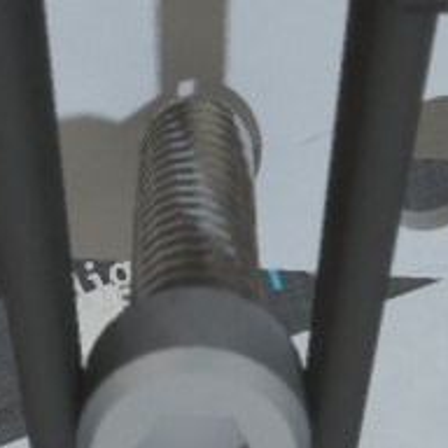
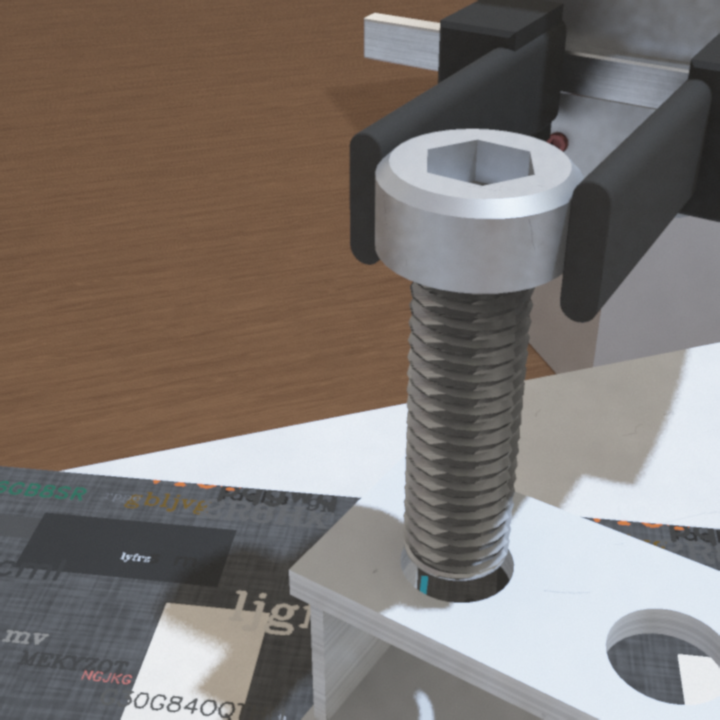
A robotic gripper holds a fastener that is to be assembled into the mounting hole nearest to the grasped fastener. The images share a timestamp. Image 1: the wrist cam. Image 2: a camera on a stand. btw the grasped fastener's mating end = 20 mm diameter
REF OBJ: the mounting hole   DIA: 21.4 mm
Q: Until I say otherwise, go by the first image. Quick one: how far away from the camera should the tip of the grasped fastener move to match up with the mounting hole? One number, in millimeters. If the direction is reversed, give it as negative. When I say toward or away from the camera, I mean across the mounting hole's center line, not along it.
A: 0.5

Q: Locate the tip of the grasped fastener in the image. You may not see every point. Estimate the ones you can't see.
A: (195, 159)

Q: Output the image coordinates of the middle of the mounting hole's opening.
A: (200, 152)

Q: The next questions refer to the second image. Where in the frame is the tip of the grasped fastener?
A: (455, 546)

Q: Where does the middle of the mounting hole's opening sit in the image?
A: (457, 561)

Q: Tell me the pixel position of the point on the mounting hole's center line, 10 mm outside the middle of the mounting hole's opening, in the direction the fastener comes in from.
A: (459, 521)

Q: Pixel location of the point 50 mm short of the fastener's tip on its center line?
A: (470, 315)

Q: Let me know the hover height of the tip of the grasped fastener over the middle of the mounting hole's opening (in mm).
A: 3.1 mm

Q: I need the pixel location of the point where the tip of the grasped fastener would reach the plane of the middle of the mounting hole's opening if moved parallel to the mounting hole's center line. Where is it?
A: (454, 558)

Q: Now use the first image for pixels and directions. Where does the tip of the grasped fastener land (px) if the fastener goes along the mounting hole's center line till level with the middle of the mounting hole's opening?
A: (195, 149)

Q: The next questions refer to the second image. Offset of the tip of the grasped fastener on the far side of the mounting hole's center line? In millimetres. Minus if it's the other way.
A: 0.8
